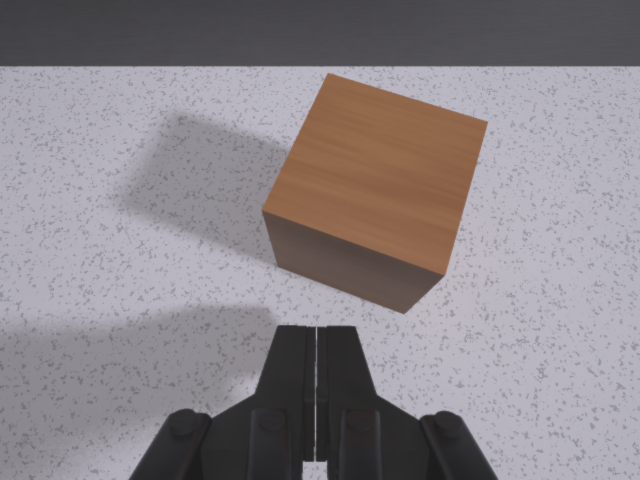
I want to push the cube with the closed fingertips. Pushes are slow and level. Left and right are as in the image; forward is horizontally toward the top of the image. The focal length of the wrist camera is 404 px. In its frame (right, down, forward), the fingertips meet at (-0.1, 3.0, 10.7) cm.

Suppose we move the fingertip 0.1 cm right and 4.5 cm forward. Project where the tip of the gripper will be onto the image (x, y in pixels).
(320, 200)

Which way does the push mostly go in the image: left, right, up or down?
up

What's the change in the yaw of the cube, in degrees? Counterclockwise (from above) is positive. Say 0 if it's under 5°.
-21

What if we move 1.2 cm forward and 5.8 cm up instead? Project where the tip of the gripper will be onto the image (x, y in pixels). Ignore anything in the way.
(314, 218)

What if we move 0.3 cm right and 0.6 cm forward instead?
(326, 327)
